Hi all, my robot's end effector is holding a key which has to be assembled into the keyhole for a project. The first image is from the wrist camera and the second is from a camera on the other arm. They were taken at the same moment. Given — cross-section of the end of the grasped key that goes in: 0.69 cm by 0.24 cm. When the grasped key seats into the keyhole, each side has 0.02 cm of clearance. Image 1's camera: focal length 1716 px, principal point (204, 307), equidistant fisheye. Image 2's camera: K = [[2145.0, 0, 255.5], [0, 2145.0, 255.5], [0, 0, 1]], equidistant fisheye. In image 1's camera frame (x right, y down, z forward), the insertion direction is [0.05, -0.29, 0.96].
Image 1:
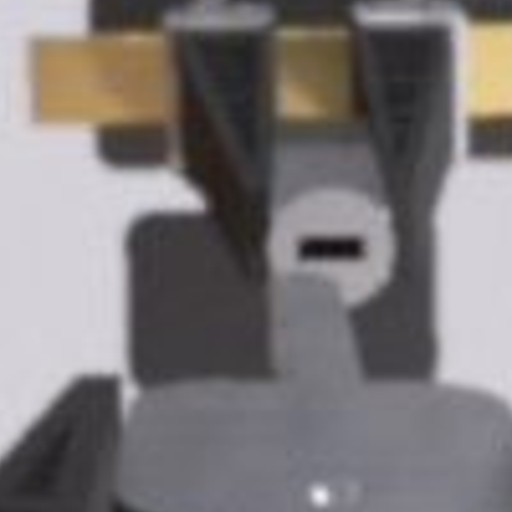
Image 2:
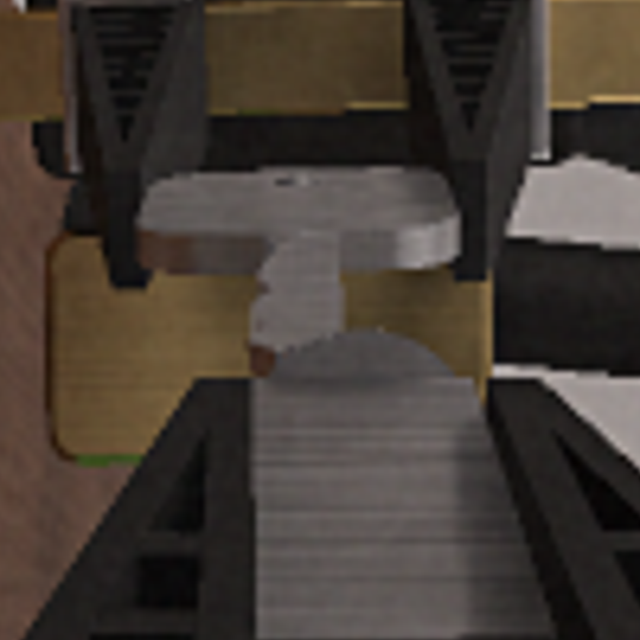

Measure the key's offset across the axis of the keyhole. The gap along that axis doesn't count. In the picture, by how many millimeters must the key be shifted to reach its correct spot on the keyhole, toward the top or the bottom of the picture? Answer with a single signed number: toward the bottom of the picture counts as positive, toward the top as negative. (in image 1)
+2.4 mm
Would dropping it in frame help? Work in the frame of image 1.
Yes
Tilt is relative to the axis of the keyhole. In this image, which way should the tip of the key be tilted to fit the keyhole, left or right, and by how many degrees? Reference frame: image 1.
Right, 1.8 degrees
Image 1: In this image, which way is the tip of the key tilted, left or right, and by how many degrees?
Left, 1.8 degrees
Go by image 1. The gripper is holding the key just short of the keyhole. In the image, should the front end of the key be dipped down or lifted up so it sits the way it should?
up
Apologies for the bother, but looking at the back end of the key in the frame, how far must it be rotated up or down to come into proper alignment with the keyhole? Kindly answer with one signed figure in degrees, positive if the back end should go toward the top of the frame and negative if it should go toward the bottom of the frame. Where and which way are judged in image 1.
-1.5°
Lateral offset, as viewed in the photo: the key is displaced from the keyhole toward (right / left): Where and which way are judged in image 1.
Left
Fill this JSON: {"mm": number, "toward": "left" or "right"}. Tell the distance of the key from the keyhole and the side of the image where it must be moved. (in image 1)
{"mm": 3.5, "toward": "right"}
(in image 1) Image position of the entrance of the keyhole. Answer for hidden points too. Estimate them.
(331, 248)
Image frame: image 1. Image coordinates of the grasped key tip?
(299, 284)
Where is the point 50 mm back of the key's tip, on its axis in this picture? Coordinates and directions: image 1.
(329, 486)
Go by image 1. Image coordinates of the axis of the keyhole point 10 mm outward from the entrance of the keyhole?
(333, 275)
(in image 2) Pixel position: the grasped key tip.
(291, 367)
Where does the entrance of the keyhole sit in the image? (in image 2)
(360, 440)
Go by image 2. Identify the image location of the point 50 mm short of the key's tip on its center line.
(298, 210)
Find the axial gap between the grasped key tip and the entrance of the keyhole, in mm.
21.5 mm
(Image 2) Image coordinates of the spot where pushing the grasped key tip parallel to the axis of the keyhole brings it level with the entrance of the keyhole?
(299, 482)
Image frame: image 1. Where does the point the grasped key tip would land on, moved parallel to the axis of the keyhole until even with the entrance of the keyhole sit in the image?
(297, 226)
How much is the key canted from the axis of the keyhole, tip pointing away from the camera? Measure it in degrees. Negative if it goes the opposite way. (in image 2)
-1.7
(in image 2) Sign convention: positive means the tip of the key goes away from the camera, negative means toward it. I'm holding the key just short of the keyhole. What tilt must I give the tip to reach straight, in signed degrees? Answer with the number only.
1.7
